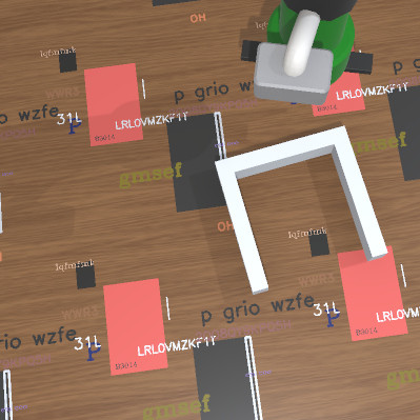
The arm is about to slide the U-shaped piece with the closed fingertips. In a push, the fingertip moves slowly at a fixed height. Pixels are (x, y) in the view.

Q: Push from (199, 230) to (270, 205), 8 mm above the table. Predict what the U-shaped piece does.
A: It slides along with almost no turn.
